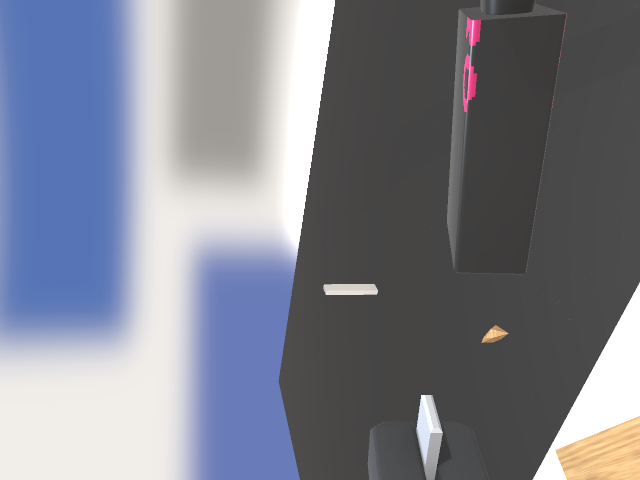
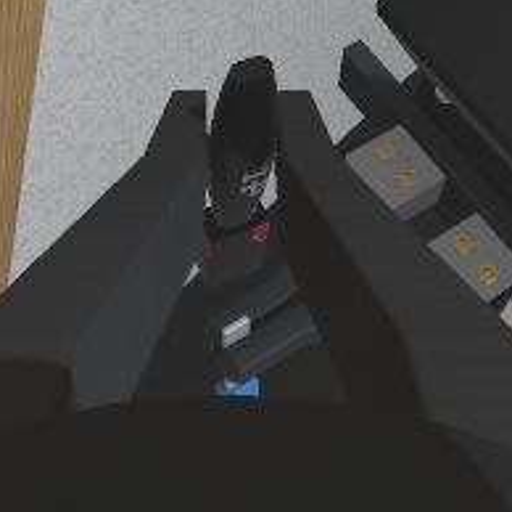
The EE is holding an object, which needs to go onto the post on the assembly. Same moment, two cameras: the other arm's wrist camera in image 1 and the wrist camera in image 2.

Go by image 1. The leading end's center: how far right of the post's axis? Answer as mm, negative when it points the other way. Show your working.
Leading end at [482, 246], post at [431, 411]
Gap along the axis ≈ 23.1 mm
Pushed straight on, it lands at [451, 411]
Its miss has a component of 19.9 px right
Scale that way ≈ 8.59 px/mm
Offset = 19.9 / 8.59 = 2.3 mm
=> 2.3
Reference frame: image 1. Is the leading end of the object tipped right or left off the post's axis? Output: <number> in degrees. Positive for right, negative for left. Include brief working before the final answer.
Leading end at [482, 246]
20 mm back along its center line: [504, 27]
If it were straight, that would be at [522, 25]
The difference has a component of 18.3 px left
At about 13.41 px/mm, that's 18.3 / 13.41 = 1.4 mm
Its rear end leans asin(1.4 / 20) = 4° that way, so its leading end points right
=> 4
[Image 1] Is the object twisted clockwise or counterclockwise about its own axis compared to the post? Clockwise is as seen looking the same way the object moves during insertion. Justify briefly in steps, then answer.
Across its leading end, its midline runs from [449, 245] to [515, 246]
Matched to the post, that would run from [450, 248] to [514, 243]
So it's rolled about 9° clockwise
=> Clockwise
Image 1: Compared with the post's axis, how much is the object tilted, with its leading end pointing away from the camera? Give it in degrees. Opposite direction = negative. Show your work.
Leading end at [482, 246]
20 mm back along its center line: [504, 27]
If it were straight, that would be at [522, 25]
The difference has a component of 0.8 px closer to the camera
At about 0.88 px/mm, that's 0.8 / 0.88 = 0.9 mm
Its rear end leans asin(0.9 / 20) = 3° that way, so its leading end points farther from the camera
=> 3
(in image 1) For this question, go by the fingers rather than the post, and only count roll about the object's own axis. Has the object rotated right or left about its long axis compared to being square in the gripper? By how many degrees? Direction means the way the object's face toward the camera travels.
23 degrees right
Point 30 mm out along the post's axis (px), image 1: [467, 180]
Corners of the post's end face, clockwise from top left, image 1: [421, 393], [432, 393], [443, 430], [430, 430]
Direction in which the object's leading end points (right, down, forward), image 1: [0.08, 0.87, 0.49]
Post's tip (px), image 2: [235, 324]
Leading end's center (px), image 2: [227, 264]
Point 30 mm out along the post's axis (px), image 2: [234, 258]
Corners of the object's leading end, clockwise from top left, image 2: [194, 259], [247, 239], [261, 269], [207, 290]
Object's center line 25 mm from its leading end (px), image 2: [234, 206]
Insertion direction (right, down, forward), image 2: [0.00, 0.61, 0.79]
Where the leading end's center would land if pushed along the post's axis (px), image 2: [229, 314]
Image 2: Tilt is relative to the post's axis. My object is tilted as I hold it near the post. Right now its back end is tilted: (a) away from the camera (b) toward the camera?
b
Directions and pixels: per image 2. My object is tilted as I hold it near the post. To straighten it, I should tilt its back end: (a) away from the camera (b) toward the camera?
a
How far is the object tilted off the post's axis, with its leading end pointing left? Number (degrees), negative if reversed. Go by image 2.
3
